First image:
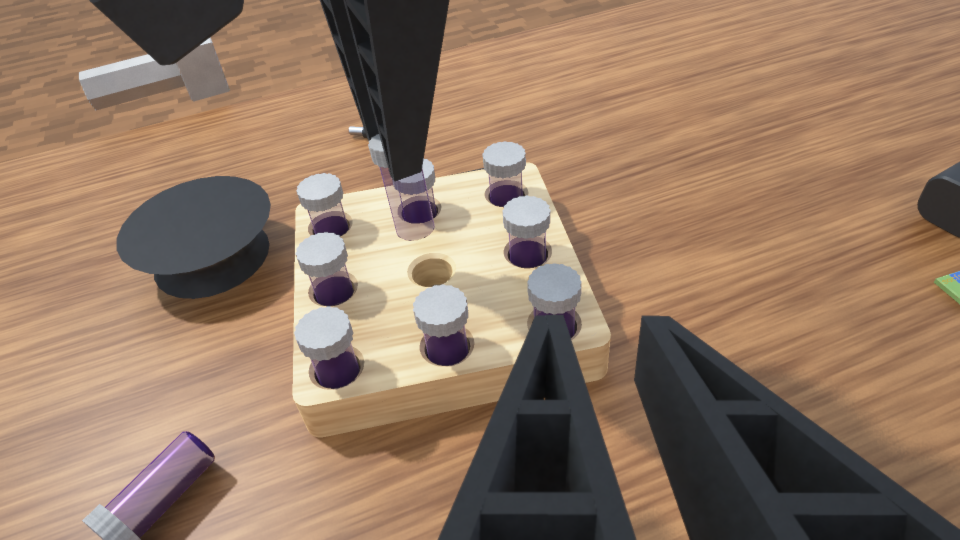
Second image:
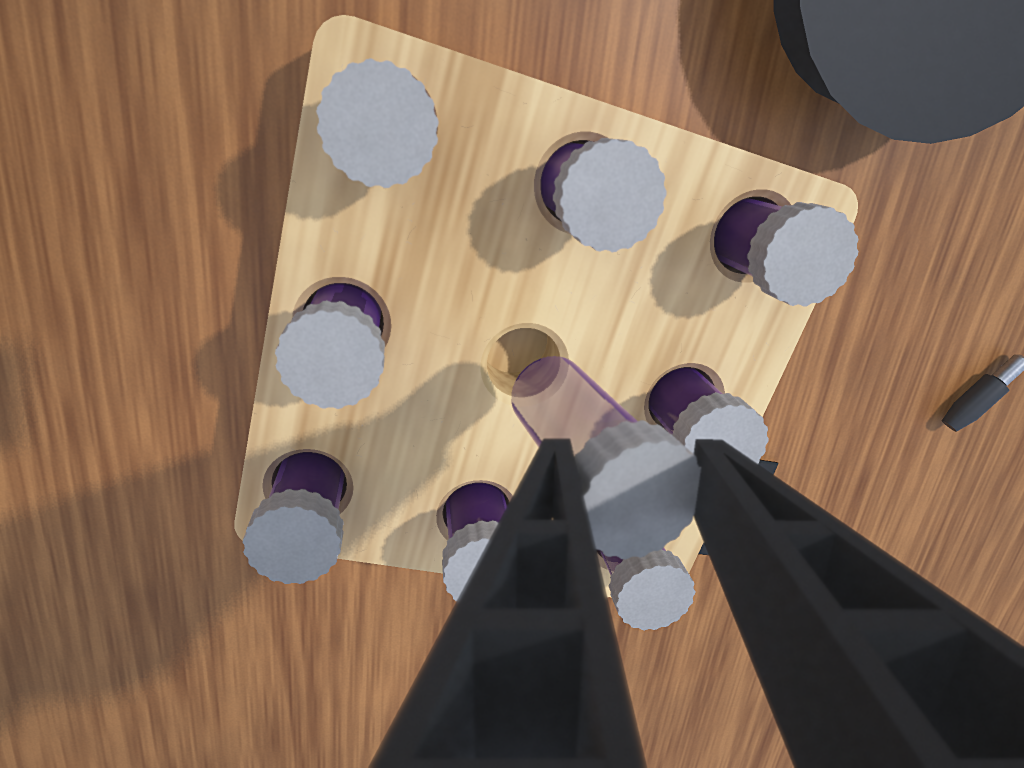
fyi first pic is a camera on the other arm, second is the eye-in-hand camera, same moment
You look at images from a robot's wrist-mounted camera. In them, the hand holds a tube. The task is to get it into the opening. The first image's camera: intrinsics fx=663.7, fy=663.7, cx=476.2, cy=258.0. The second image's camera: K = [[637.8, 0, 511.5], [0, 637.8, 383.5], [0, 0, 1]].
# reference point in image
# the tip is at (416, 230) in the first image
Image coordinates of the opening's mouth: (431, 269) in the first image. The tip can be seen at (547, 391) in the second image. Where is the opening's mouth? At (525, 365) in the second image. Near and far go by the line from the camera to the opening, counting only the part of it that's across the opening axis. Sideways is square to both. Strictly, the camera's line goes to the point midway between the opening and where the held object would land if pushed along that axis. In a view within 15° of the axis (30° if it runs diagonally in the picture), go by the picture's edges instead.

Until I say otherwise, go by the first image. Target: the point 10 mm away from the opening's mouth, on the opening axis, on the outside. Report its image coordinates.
(428, 254)
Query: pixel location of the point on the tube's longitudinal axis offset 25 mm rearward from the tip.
(404, 182)
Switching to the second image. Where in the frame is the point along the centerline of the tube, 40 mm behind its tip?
(629, 485)
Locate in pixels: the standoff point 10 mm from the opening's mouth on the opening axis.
(531, 380)
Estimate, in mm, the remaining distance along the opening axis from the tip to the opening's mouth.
25.7 mm
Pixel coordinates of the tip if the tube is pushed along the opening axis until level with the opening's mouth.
(528, 352)
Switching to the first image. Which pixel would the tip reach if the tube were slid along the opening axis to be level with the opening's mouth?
(423, 271)
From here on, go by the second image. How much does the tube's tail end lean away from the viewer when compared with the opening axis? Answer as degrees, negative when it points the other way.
+4
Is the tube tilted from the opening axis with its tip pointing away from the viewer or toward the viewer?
Toward
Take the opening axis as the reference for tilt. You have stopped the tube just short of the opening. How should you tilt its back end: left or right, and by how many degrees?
Left, 8°
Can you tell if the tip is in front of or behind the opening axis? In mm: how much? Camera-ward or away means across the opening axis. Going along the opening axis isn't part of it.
In front, 3.2 mm
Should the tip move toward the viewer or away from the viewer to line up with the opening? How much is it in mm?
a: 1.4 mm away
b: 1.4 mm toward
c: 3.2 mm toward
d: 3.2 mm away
d
